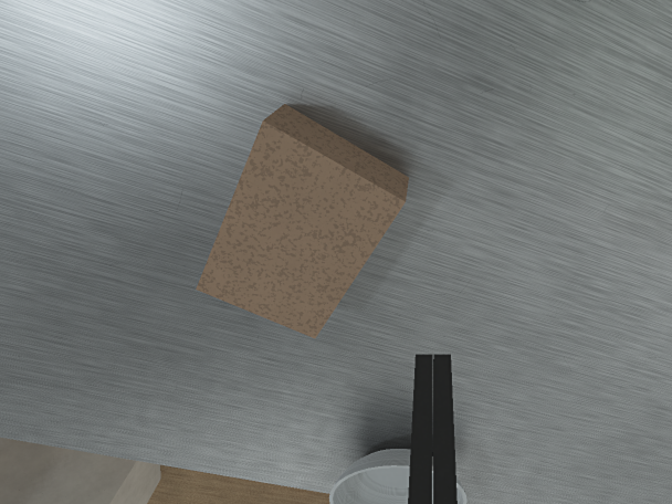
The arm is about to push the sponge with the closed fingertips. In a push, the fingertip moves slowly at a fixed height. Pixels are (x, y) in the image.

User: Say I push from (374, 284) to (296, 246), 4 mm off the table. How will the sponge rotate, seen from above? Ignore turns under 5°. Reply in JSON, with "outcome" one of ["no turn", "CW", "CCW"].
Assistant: {"outcome": "CW"}
